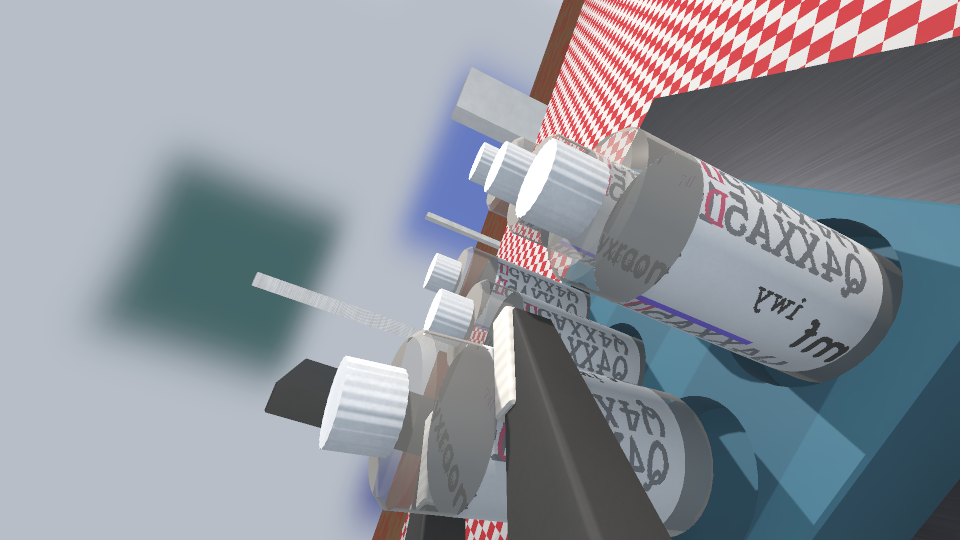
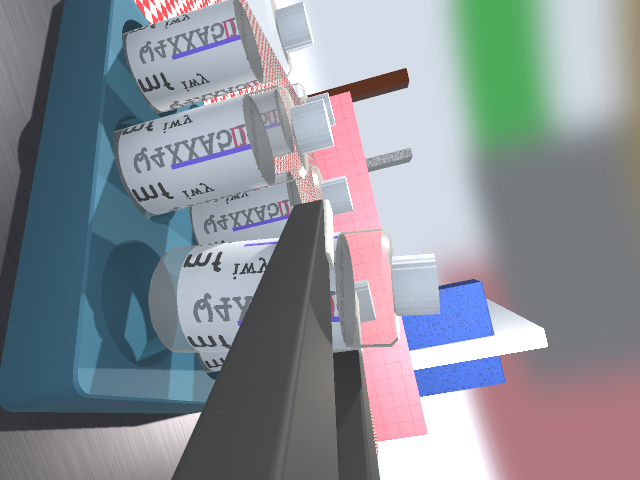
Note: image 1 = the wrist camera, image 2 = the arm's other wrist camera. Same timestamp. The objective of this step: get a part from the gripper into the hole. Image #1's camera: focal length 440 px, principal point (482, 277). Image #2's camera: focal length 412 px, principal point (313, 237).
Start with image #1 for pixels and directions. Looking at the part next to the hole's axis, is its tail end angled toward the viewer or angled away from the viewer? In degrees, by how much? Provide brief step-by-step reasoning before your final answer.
If it were straight, the part would be seen about 50° from end-on
It's seen about 43° from end-on
Its tail end leans 50 - 43 = 7° toward the viewer, so its leading end points away from the viewer
Answer: 7° toward
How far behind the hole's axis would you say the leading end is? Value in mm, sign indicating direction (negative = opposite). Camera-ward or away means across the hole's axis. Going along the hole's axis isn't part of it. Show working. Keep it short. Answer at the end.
Image #1: leading end at (659, 460), hole at (686, 474)
Image #2: leading end at (177, 299), hole at (144, 301)
Let g be the gap along the axis, d the offset away from image #1's camera, and s the offset downward in image #1
s ≈ -1.3 mm
In image #1 it looks 6.8 mm out along the axis: 0.74 g + 0.68 d = 6.8
In image #2 it looks 1.5 mm across the axis (down is positive): -0.99 d + 0.12 s = 1.5
Solving: g = 10.7 mm, d = -1.7 mm
Answer: -1.7
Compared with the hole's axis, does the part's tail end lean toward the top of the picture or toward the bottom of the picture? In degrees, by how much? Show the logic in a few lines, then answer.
Leading end at (659, 460)
50 mm back along its center line: (490, 429)
If it were straight, that would be at (485, 404)
The difference has a component of 22.0 px toward the bottom of the picture
At about 4.59 px/mm, that's 22.0 / 4.59 = 4.8 mm
Its tail end leans asin(4.8 / 50) = 6° that way, so its leading end points toward the top of the picture
Answer: 6° down
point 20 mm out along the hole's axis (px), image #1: (624, 455)
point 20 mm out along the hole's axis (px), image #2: (199, 289)
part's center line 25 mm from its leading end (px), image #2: (246, 295)
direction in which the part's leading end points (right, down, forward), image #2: [-0.97, 0.09, 0.23]
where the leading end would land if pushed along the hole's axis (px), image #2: (148, 305)
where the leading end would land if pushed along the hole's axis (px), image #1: (692, 471)
